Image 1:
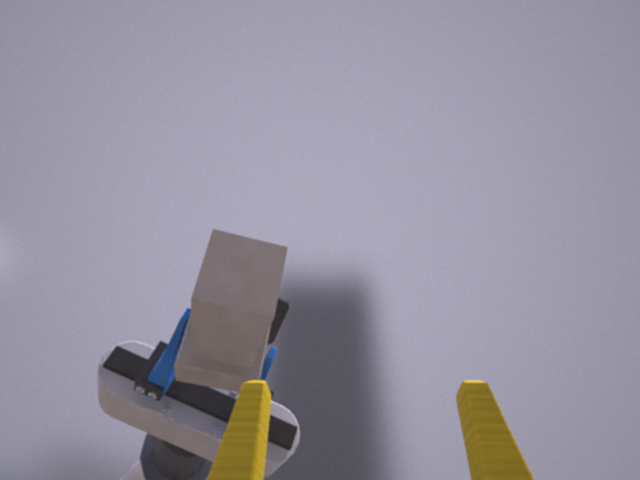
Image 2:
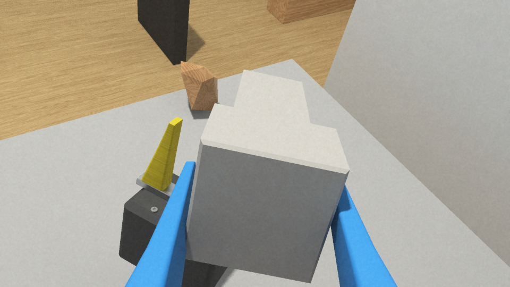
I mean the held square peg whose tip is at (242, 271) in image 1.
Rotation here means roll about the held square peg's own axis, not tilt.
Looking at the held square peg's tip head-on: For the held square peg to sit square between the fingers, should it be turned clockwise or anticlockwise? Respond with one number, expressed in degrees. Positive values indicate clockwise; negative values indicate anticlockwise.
12
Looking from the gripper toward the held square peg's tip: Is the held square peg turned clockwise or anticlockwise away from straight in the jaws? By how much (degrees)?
12° clockwise
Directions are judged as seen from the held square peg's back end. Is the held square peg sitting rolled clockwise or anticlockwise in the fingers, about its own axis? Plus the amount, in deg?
12° clockwise
